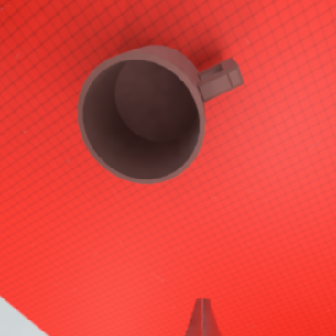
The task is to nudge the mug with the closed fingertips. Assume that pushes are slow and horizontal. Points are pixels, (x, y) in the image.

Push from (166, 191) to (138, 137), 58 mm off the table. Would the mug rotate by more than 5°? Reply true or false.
true
